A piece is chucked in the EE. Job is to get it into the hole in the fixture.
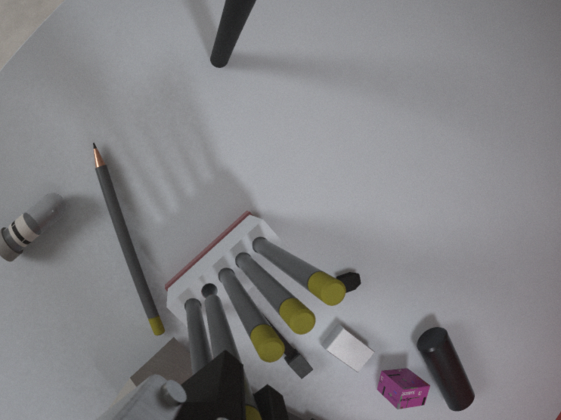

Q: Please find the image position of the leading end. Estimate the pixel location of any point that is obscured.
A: (210, 294)
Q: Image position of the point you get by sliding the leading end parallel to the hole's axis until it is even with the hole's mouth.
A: (209, 291)
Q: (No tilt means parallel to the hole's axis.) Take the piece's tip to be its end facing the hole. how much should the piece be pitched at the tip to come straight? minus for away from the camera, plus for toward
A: +2°
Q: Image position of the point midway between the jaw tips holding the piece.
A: (231, 392)
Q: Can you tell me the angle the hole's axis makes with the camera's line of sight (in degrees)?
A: 16°
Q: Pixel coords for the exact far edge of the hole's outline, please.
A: (212, 298)
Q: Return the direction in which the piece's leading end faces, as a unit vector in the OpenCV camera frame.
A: [-0.11, -0.03, 0.99]
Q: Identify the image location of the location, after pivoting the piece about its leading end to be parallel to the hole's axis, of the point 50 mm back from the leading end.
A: (221, 324)
